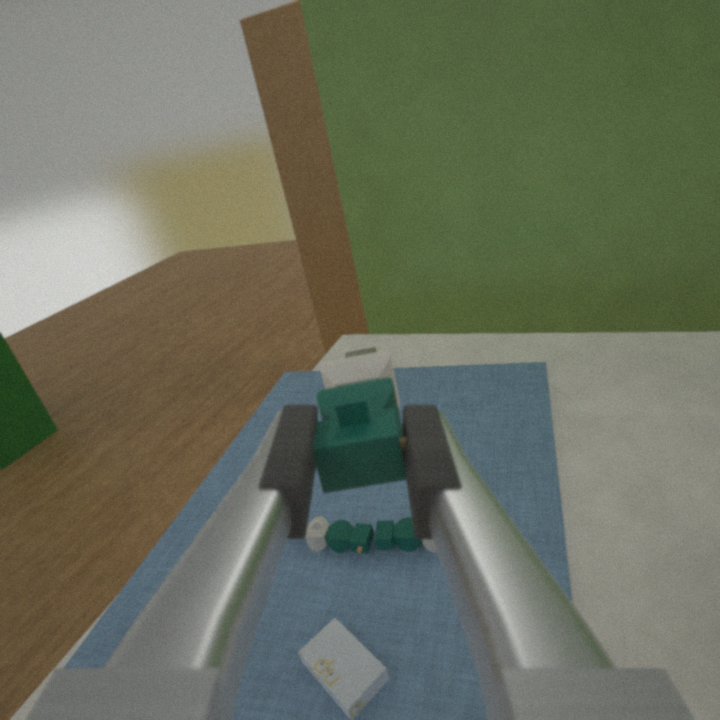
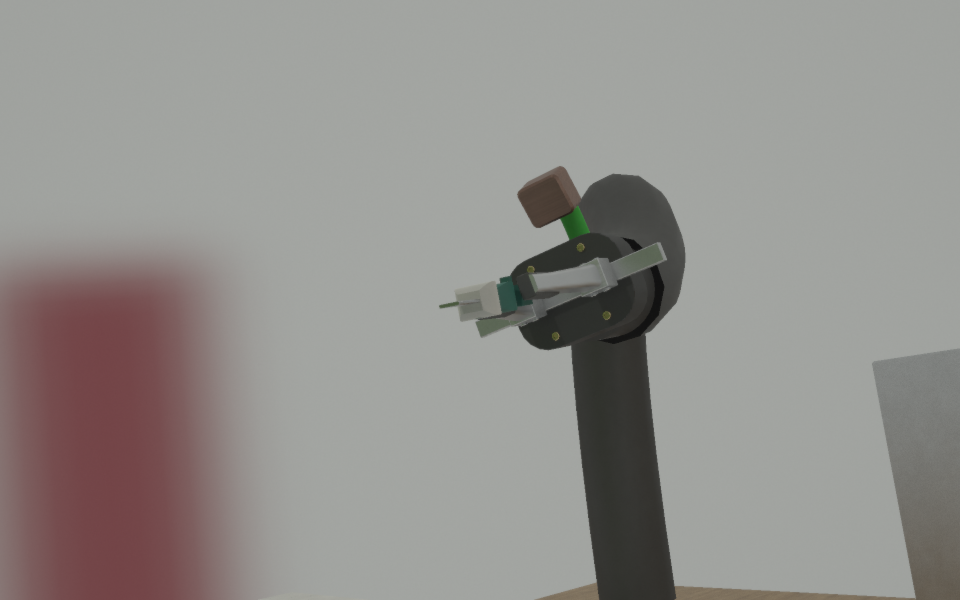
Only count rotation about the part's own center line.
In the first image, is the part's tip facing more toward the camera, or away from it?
away

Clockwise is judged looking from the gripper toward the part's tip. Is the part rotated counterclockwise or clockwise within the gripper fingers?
counterclockwise

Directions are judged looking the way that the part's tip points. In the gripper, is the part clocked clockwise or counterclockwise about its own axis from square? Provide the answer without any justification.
counterclockwise

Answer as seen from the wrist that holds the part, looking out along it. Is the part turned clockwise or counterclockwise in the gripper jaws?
counterclockwise
